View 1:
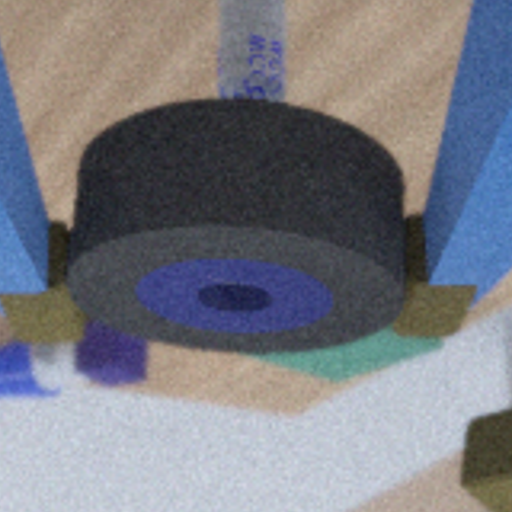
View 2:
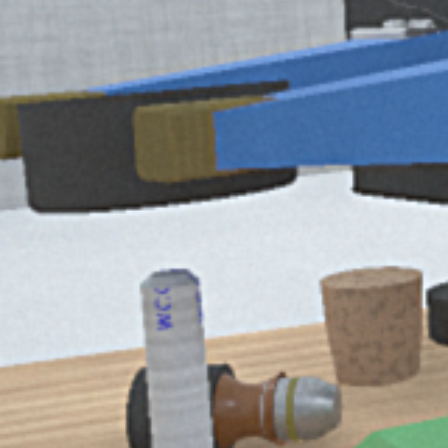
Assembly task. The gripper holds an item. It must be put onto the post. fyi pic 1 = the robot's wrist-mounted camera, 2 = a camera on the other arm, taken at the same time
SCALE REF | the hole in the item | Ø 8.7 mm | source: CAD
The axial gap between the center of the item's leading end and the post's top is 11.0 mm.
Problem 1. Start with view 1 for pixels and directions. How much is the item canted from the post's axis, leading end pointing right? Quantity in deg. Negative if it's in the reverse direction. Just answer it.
3
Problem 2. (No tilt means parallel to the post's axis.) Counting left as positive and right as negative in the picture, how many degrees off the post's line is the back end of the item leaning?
3°
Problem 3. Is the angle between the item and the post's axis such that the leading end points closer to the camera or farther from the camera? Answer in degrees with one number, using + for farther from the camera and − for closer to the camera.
0
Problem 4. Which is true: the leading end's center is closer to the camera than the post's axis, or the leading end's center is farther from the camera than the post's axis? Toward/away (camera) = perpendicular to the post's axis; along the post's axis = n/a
closer
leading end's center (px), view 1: (241, 177)
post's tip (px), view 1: (252, 103)
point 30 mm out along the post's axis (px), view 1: (250, 333)
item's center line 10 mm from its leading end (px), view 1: (237, 255)
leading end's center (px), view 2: (167, 195)
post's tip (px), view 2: (169, 272)
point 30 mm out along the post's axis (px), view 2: (153, 66)
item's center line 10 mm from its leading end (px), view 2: (160, 127)
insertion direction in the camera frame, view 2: [0.06, 1.00, 0.07]
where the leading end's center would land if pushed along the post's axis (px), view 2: (173, 270)
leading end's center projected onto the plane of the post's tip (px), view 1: (242, 97)
